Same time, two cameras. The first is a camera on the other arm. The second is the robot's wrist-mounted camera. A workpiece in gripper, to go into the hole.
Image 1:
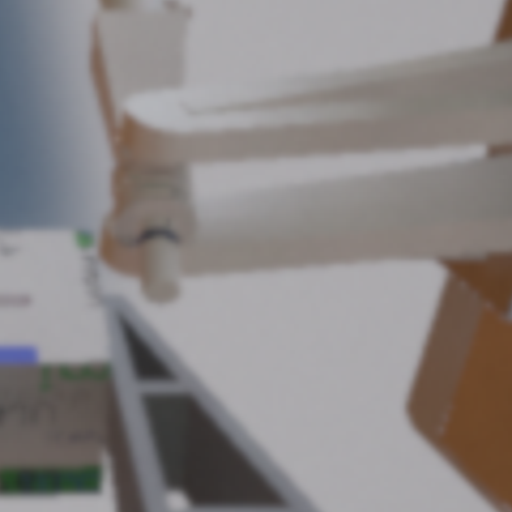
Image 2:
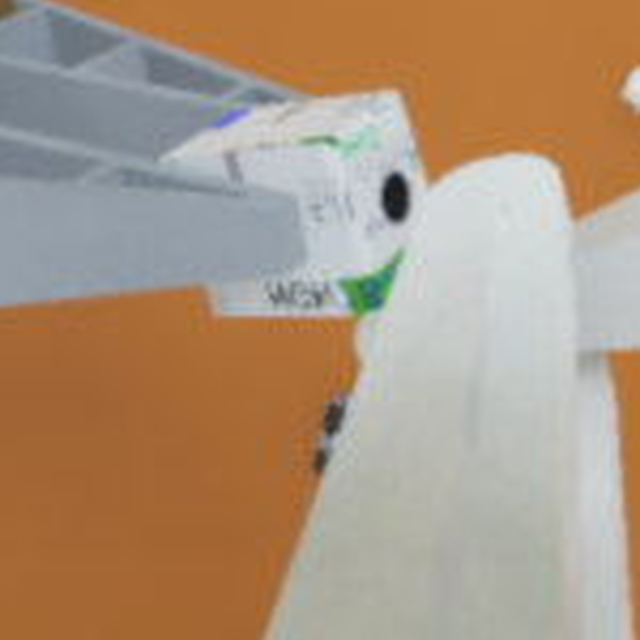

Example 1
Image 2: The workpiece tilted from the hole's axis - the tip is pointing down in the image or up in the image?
Down
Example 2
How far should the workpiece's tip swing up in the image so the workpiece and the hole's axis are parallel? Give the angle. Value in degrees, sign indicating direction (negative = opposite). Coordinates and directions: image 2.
11
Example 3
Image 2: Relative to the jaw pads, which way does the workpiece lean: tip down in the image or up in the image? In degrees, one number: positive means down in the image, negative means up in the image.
20
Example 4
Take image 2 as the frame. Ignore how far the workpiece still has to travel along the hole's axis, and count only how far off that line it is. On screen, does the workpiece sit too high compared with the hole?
No
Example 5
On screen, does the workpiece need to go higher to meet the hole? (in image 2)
Yes
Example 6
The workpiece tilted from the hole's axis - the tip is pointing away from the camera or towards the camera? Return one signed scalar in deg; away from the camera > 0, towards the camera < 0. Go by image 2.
8
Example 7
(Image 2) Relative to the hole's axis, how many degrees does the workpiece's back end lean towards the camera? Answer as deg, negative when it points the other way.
8
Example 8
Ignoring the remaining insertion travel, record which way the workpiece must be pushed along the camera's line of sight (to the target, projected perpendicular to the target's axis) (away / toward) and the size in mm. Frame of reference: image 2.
Away, 12.2 mm
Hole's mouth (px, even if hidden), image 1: (27, 292)
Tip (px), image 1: (162, 292)
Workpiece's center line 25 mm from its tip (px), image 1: (147, 145)
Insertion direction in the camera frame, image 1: [0.01, 0.58, -0.81]
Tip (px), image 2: (374, 341)
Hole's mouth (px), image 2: (396, 197)
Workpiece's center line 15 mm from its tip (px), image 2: (495, 307)
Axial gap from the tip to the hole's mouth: 7.0 mm
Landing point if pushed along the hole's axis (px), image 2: (315, 341)
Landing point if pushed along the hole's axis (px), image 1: (169, 328)
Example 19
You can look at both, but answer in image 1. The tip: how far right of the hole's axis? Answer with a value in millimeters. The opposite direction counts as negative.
16.1
